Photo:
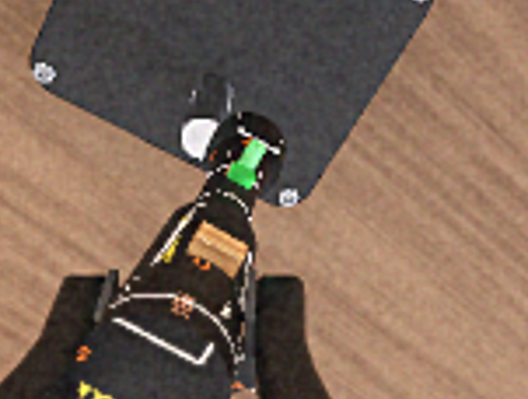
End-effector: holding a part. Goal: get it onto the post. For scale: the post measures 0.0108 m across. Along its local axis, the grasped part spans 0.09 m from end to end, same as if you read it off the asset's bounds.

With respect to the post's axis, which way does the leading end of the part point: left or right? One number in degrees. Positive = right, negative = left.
7
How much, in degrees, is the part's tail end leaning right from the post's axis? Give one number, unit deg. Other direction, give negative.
-7
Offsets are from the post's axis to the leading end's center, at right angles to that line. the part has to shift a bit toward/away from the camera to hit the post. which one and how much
away, 5.2 mm
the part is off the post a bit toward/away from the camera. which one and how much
toward, 5.2 mm
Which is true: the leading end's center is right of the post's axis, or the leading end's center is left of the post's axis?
right
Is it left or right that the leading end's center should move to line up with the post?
left
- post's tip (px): (203, 139)
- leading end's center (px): (248, 147)
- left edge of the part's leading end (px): (212, 140)
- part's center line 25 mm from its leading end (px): (230, 192)
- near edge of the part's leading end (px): (254, 112)
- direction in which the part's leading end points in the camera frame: [0.11, -0.46, 0.88]
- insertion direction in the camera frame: [0.00, -0.49, 0.87]
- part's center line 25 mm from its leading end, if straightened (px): (244, 196)
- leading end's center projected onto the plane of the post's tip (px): (250, 126)
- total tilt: 7°
